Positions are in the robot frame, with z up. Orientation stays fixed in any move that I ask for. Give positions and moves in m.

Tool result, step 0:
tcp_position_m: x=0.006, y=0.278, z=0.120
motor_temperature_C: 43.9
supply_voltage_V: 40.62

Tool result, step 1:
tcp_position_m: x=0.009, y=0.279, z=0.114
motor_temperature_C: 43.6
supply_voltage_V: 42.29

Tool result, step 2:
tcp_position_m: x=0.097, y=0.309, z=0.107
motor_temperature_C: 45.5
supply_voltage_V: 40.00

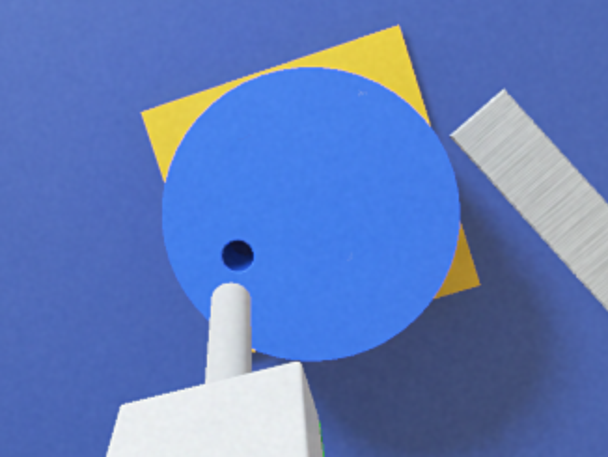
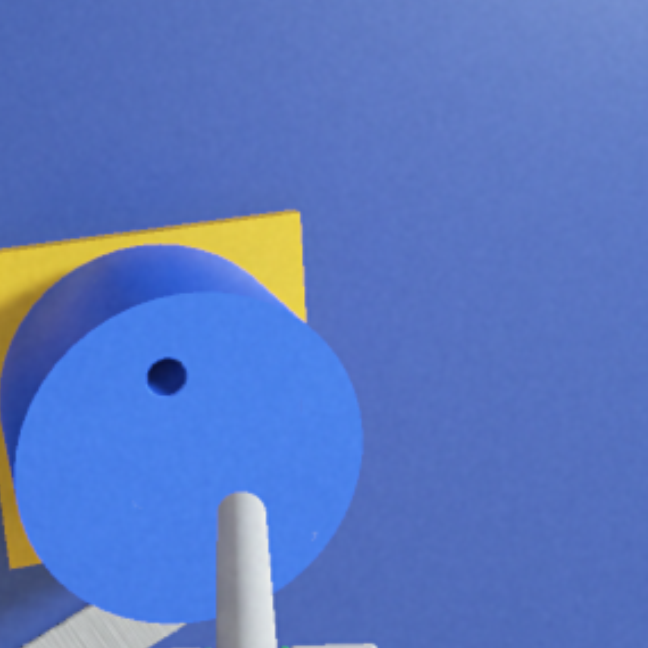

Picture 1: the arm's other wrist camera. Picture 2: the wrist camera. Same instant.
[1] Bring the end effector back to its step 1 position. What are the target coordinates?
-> x=0.009, y=0.279, z=0.114
